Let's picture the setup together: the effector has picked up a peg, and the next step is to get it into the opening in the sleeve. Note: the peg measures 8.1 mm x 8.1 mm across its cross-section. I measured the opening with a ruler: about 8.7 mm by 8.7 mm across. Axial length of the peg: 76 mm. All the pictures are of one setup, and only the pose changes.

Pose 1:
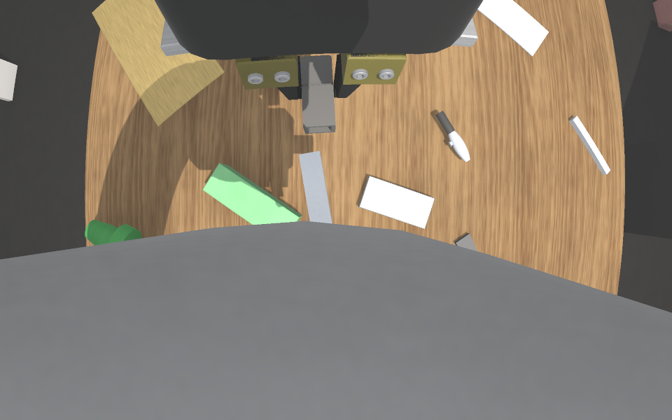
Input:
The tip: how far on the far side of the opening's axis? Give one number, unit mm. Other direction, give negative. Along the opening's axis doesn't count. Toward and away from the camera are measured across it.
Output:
-1
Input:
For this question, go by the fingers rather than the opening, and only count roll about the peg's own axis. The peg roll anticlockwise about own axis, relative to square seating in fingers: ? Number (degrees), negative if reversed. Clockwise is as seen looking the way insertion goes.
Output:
0.2
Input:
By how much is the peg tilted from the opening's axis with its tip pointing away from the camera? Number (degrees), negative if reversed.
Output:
1.6
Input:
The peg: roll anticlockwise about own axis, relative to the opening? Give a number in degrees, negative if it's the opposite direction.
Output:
1.7
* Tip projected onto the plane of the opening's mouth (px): (308, 129)

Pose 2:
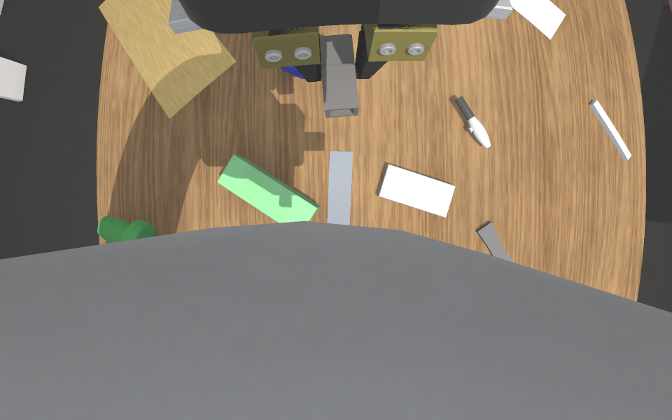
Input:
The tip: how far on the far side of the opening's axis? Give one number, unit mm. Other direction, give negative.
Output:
-3
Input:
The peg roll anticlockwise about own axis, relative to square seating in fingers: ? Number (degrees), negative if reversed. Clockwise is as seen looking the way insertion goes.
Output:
-0.3
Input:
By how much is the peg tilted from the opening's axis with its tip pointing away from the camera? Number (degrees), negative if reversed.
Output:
-9.6
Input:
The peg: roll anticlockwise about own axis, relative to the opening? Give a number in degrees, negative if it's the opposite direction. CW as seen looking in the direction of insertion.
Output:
-0.6
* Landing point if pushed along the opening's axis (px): (338, 111)

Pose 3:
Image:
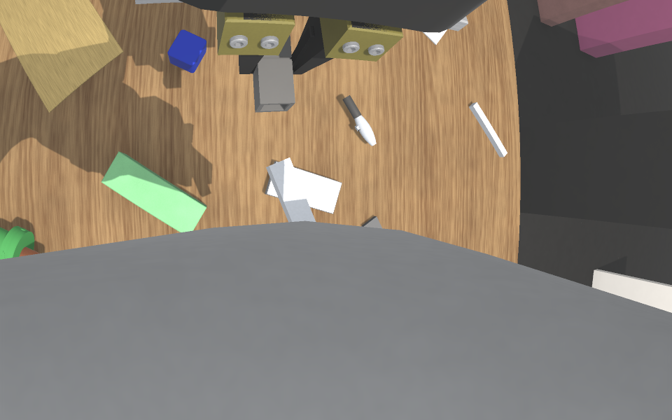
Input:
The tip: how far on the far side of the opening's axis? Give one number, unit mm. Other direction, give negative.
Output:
2
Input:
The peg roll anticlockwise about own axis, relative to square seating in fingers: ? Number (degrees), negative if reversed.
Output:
-21.2
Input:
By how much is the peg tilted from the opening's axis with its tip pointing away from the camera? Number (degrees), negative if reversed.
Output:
-4.9
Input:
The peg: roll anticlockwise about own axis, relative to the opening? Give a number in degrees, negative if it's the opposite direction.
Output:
2.0
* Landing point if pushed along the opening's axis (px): (273, 109)

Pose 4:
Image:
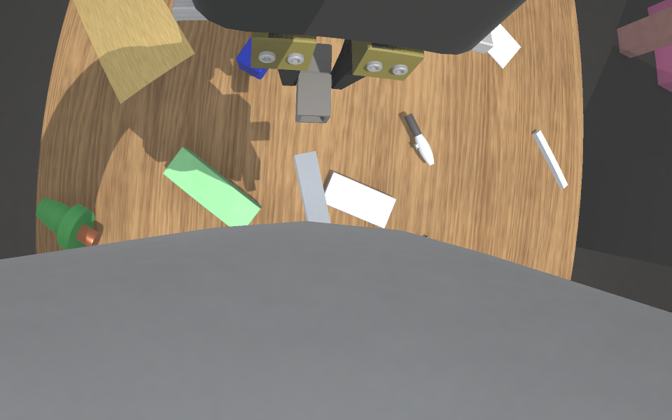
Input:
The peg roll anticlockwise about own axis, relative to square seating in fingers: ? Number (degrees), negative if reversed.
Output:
-10.8
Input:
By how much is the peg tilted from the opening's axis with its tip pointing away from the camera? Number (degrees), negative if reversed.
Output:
-1.6
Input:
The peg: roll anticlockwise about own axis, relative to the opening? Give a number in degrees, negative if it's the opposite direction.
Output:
-0.1
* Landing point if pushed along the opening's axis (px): (305, 119)

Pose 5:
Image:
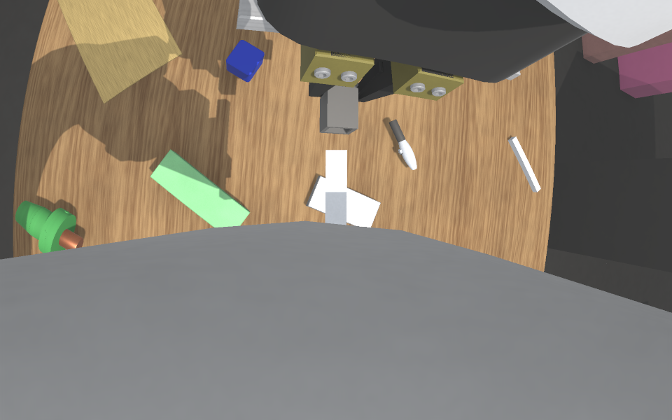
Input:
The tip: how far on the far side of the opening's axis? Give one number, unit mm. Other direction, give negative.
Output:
-3
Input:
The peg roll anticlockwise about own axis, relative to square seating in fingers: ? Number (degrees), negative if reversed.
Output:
0.0
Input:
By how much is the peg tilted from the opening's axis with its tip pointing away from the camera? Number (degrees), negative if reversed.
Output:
0.0
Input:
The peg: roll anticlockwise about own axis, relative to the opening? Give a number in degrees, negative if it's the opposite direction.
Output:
16.8
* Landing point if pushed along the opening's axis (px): (336, 129)

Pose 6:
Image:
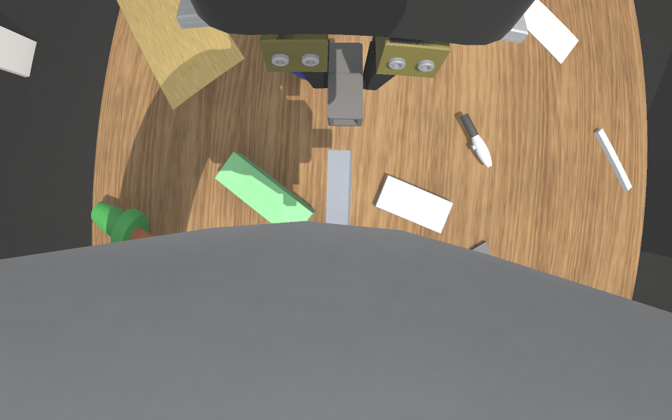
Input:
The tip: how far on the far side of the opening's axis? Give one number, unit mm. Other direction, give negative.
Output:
4
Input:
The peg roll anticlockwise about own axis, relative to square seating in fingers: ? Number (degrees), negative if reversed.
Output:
6.7
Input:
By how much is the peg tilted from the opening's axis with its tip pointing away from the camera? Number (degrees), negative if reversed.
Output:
-5.2
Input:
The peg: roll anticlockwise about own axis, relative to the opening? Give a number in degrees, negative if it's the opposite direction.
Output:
6.7
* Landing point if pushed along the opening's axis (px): (340, 124)
